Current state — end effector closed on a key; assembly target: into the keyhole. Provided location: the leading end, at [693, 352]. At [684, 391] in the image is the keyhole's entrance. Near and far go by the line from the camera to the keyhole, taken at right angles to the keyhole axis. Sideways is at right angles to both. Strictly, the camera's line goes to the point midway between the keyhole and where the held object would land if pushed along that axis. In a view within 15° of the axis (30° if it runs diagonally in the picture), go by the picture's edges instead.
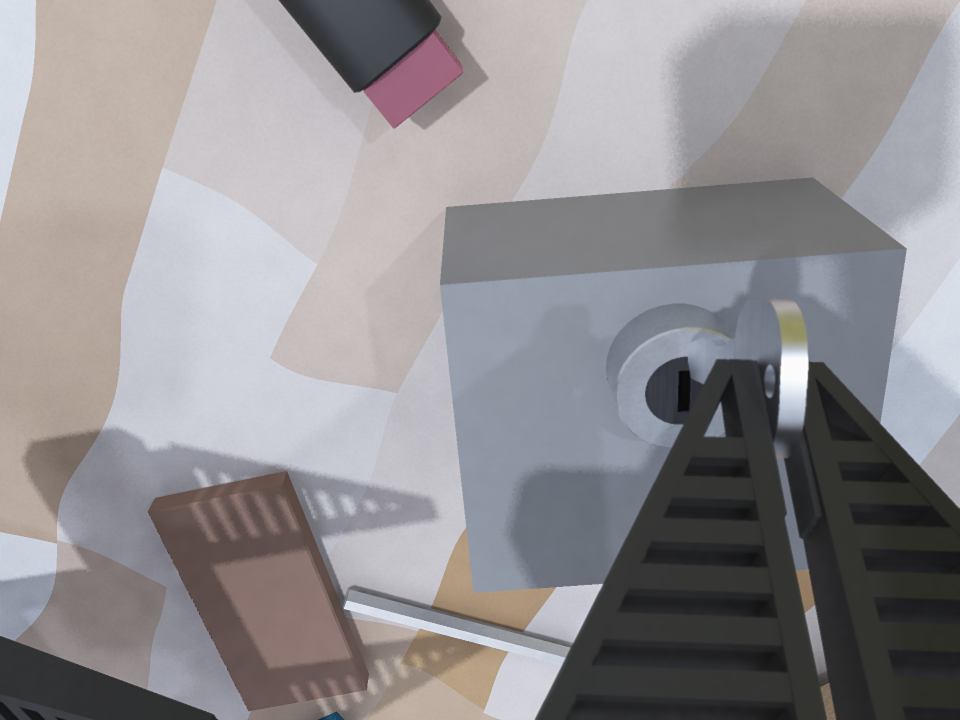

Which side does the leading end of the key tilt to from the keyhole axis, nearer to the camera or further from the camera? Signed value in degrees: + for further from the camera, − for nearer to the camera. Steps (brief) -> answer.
Leading end at [693, 352]
30 mm back along its center line: [744, 369]
If it were straight, that would be at [742, 446]
The difference has a component of 60.6 px nearer to the camera
At about 5.9 px/mm, that's 60.6 / 5.9 = 10.3 mm
Its tail end leans asin(10.3 / 30) = 20° that way, so its leading end points further from the camera
=> 20
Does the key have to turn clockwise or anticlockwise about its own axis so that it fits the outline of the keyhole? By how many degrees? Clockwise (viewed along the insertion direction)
anticlockwise, 6°
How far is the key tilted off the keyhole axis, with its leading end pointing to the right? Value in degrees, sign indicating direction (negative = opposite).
-9
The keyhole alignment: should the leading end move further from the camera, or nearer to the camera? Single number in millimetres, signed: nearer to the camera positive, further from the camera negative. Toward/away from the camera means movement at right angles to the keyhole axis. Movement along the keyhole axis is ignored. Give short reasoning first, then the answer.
Leading end at [693, 352], keyhole at [684, 391]
Gap along the axis ≈ 5.5 mm
Pushed straight in, it lands at [686, 338]
Its miss has a component of 46.7 px nearer to the camera
Scale that way ≈ 4.73 px/mm
Offset = 46.7 / 4.73 = 9.9 mm
=> -9.9
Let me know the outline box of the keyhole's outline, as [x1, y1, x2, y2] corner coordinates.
[677, 369, 690, 411]
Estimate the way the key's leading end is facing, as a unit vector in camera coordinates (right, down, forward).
[0.01, -0.08, 1.00]
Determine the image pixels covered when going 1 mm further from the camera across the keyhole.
4.6
